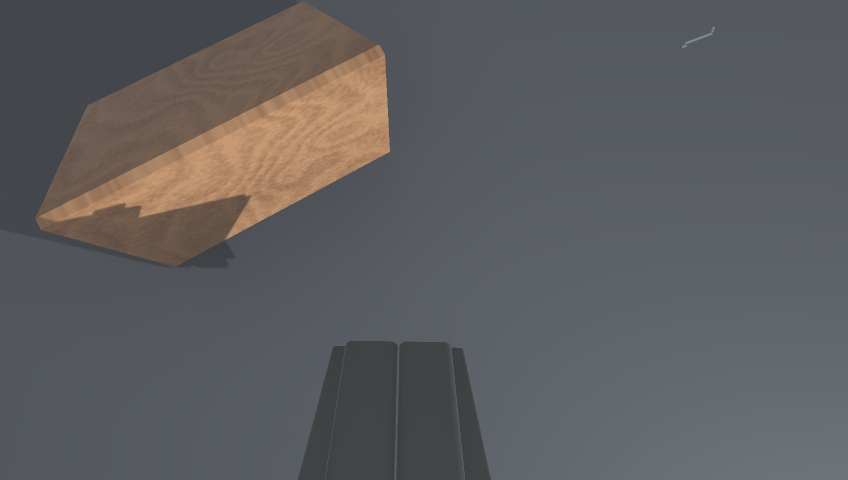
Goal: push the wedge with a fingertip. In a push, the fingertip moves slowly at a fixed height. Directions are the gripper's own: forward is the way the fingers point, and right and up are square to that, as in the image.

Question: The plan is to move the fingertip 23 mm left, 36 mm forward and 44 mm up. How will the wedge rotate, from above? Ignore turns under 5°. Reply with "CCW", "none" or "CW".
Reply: CCW

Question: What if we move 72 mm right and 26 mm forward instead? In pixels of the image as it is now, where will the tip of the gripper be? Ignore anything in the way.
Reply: [737, 308]

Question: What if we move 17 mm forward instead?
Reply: [398, 329]
